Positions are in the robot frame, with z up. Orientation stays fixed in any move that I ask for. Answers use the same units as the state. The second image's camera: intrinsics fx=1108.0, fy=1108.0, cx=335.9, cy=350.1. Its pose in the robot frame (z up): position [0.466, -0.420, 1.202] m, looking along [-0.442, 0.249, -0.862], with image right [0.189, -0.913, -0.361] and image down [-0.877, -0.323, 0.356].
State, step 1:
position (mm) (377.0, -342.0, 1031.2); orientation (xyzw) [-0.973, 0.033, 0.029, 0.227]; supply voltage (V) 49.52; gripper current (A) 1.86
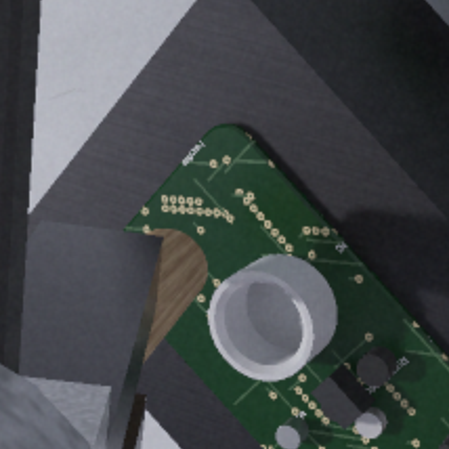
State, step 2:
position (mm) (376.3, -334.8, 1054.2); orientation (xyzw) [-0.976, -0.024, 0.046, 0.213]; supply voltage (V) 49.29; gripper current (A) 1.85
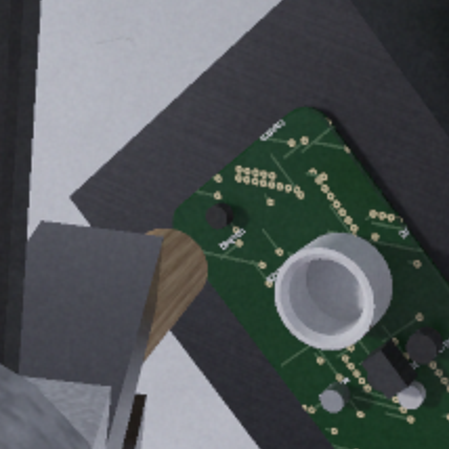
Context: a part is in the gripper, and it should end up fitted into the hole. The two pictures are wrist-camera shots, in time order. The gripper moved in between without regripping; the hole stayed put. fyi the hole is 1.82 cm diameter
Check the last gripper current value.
1.85 A
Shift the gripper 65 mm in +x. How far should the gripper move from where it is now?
(65.0, 0.0, 0.0)
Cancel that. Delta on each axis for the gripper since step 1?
(-0.7, 7.2, 23.0)
